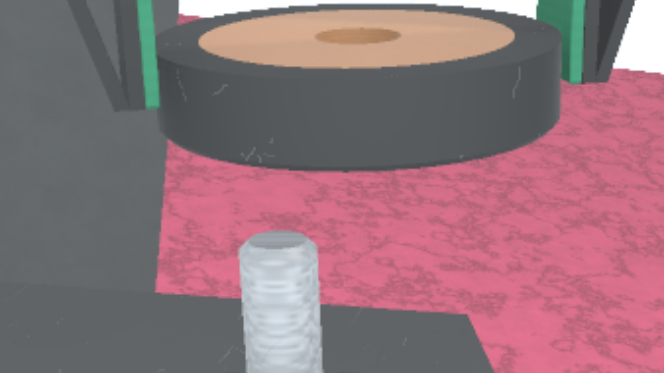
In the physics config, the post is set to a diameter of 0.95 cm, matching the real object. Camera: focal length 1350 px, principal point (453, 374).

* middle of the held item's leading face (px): (360, 119)
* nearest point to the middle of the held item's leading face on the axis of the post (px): (271, 128)
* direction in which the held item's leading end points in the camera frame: [0.01, 0.91, 0.41]
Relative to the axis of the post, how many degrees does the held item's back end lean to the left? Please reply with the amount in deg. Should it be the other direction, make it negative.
0
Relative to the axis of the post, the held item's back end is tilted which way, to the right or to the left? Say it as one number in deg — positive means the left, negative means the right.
0
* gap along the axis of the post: 13.7 mm
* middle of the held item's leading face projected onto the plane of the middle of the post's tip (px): (363, 227)
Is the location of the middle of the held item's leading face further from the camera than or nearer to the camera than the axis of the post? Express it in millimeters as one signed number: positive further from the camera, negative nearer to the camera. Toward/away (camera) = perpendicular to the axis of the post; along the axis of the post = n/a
3.7
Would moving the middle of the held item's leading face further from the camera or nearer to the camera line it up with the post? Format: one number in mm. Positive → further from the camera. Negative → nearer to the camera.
-3.7
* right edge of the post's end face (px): (307, 238)
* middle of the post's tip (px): (277, 239)
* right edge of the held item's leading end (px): (557, 112)
